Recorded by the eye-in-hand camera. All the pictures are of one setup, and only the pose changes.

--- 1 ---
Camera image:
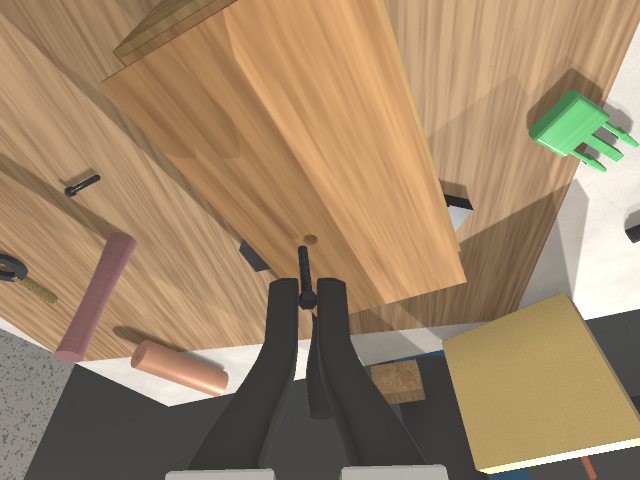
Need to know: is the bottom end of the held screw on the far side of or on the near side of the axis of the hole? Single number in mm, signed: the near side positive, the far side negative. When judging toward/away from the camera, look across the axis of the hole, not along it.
-2
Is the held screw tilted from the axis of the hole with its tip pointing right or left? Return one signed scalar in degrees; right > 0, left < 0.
-4
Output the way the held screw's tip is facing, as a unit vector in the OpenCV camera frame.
[-0.11, -0.65, 0.75]

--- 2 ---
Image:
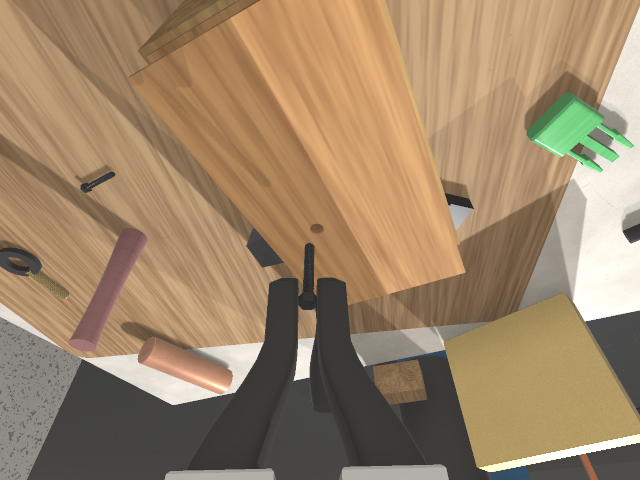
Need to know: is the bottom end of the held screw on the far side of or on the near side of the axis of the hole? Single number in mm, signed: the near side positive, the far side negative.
1
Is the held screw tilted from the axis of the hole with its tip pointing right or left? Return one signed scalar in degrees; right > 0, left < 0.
1
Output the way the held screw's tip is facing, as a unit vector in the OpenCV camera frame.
[0.00, -0.69, 0.72]

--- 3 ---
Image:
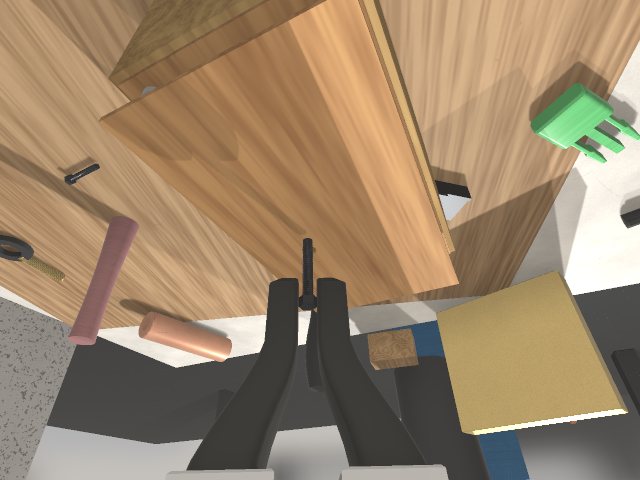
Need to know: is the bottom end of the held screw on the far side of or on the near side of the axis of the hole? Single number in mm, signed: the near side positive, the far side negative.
7
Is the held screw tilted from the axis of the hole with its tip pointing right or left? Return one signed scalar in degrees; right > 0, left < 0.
0
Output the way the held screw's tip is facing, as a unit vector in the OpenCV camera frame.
[-0.02, -0.80, 0.60]

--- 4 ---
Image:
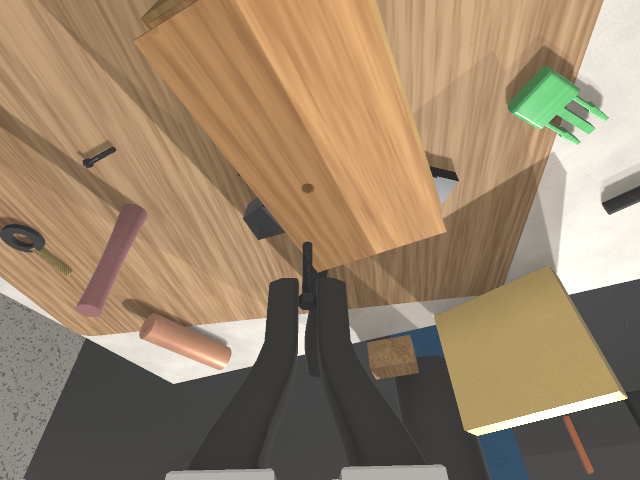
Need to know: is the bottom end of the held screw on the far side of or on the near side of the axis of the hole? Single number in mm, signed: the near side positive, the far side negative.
0
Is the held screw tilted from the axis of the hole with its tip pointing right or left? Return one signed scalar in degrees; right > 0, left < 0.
0
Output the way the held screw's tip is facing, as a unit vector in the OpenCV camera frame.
[-0.03, -0.73, 0.68]

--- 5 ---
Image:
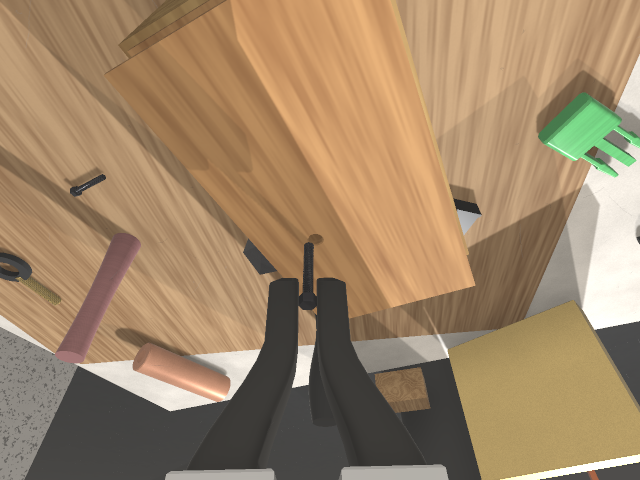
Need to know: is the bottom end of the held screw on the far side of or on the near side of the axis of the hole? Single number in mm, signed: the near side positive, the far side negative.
-2
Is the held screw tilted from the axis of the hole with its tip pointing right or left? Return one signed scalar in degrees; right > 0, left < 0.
0
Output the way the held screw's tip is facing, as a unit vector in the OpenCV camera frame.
[-0.01, -0.71, 0.70]

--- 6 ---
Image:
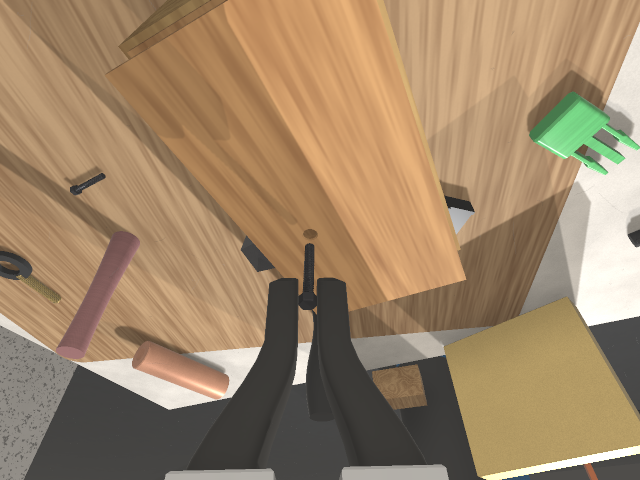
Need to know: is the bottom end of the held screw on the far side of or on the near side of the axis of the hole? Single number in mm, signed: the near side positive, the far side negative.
-1
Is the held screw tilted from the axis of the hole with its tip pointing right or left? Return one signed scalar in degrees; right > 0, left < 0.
1
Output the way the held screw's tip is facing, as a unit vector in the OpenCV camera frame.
[0.00, -0.69, 0.72]

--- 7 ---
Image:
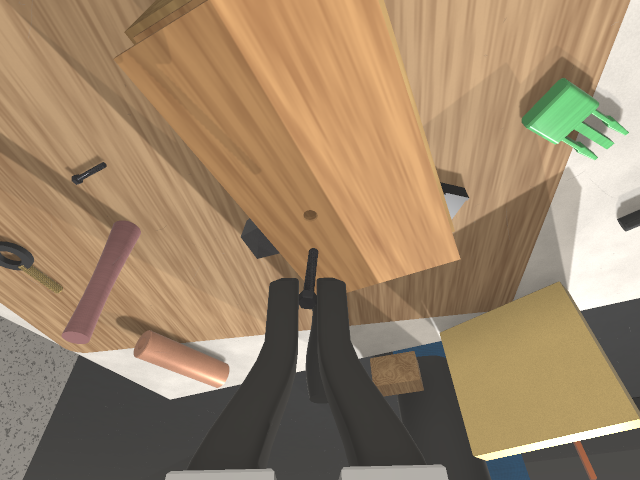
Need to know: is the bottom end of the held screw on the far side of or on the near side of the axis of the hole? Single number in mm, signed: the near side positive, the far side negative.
-4
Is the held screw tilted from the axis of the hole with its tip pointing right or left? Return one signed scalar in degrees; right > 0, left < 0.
5
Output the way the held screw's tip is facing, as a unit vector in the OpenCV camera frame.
[0.06, -0.59, 0.80]
